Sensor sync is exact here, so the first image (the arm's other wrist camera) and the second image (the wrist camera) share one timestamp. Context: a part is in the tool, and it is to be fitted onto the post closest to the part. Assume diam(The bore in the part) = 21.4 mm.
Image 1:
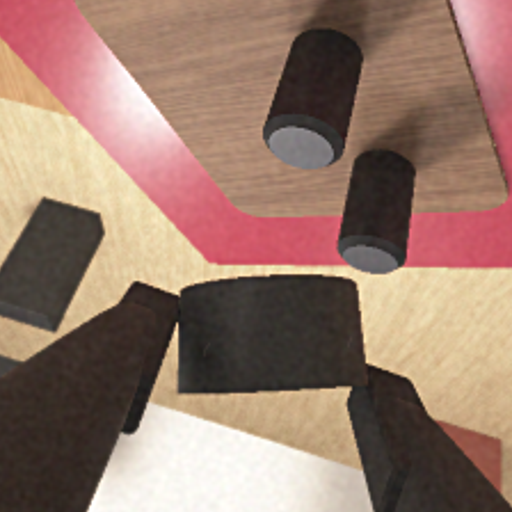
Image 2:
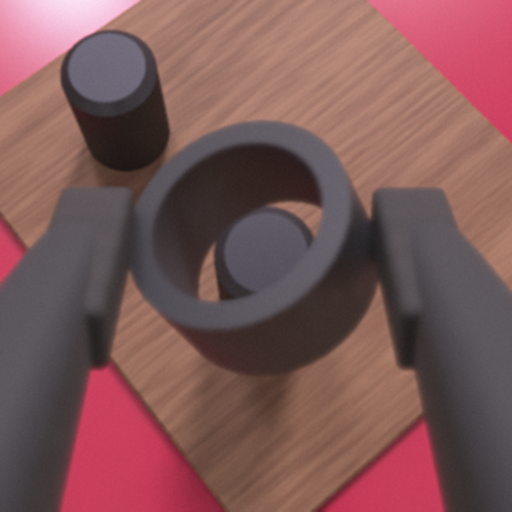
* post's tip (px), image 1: [300, 148]
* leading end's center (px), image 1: [268, 287]
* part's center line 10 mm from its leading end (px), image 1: [271, 357]
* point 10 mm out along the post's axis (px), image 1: [290, 186]
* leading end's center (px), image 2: [275, 273]
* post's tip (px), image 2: [266, 252]
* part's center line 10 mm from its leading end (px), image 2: [247, 235]
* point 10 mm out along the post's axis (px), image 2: [266, 235]
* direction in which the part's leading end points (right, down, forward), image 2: [0.35, 0.53, 0.77]
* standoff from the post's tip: 38.3 mm
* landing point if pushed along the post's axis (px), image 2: [270, 333]
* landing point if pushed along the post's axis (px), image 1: [316, 109]
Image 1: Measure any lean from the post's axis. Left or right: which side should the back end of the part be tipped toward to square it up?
Left
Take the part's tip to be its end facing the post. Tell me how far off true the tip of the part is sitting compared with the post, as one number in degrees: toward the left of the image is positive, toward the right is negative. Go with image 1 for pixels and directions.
19°
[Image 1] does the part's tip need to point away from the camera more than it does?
yes
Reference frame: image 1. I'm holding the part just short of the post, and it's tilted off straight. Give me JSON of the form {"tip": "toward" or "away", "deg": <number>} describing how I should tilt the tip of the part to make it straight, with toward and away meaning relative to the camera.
{"tip": "away", "deg": 16}
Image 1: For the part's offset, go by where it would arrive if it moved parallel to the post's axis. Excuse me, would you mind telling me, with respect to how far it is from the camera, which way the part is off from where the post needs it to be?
Too near the camera
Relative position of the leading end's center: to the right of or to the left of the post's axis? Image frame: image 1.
right
